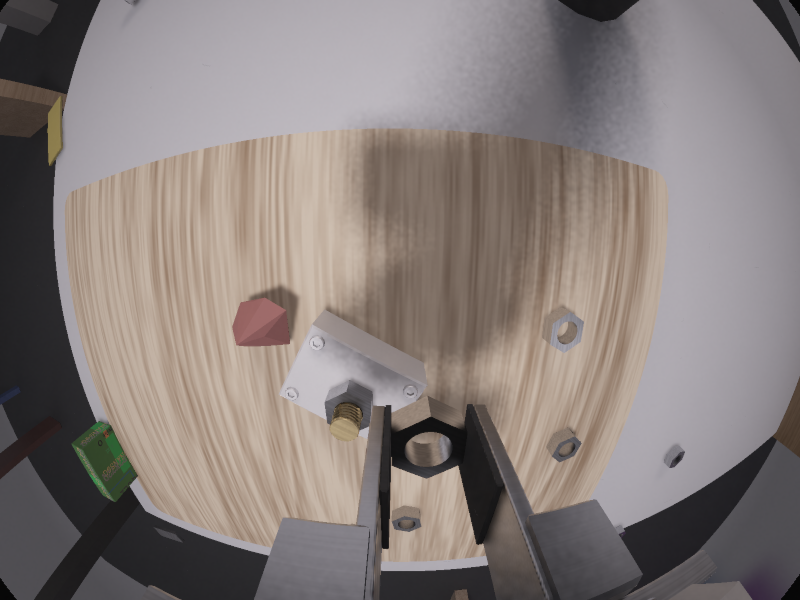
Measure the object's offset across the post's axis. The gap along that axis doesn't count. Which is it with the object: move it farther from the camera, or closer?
Move it farther from the camera, 22.5 mm.
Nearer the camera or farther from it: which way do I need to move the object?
Farther from it.
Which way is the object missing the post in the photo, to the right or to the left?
It's missing it to the right.
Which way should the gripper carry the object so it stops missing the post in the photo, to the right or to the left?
It should carry it to the left.
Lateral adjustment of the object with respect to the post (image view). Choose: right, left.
Left
